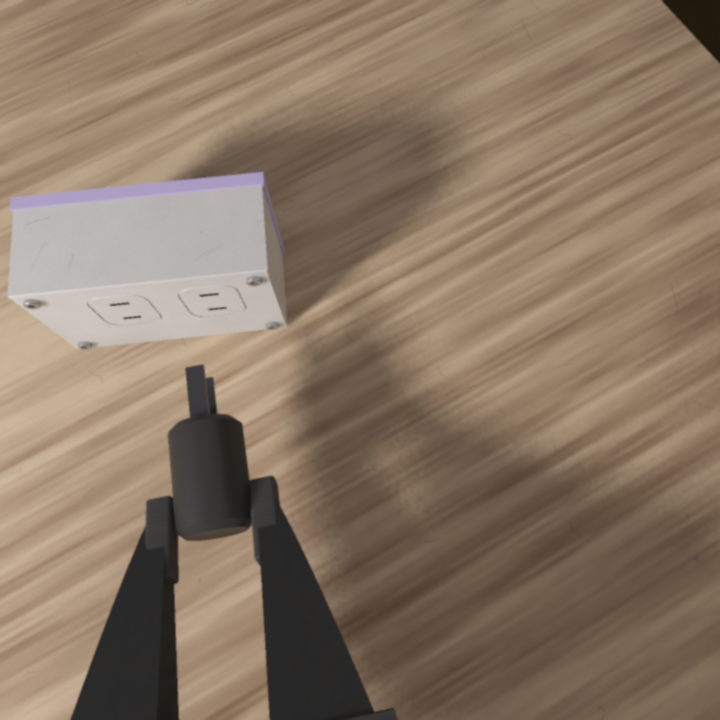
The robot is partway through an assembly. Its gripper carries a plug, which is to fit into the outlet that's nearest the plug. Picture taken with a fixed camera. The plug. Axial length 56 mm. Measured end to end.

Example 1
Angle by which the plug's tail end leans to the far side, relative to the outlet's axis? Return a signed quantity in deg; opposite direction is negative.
-4

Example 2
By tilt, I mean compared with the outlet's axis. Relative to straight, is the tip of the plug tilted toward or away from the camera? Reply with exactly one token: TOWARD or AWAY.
AWAY

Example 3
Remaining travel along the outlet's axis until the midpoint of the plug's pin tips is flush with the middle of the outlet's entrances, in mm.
26.3 mm

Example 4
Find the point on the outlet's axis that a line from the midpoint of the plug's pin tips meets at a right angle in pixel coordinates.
[216, 370]

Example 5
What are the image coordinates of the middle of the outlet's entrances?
[213, 301]

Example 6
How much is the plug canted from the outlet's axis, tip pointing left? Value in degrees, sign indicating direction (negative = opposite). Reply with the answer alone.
4

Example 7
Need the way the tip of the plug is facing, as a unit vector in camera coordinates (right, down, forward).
[-0.19, -0.91, 0.36]

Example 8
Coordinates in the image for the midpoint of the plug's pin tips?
[199, 372]

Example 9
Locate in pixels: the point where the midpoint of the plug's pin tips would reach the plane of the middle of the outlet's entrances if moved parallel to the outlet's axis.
[197, 303]

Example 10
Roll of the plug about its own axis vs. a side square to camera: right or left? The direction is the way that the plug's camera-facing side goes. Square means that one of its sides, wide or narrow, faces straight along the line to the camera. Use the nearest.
left
